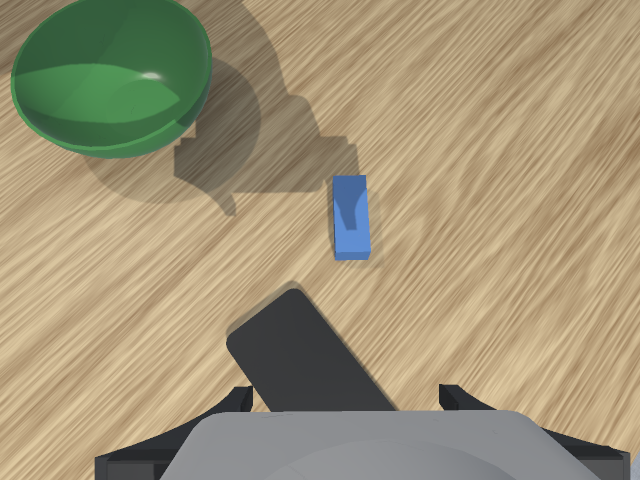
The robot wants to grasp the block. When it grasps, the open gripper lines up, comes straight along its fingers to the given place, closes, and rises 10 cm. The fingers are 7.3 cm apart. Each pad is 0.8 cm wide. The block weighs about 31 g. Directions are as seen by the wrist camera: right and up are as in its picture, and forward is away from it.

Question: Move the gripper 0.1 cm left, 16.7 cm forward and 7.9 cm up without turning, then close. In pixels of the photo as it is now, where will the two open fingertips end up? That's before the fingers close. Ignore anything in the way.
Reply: [285, 217] and [377, 216]

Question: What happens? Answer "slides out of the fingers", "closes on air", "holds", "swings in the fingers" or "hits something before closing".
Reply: holds

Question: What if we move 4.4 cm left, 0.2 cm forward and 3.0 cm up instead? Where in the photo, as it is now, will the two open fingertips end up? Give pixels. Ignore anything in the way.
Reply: [142, 317] and [326, 315]

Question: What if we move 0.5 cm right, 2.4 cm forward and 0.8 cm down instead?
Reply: [272, 392] and [434, 390]
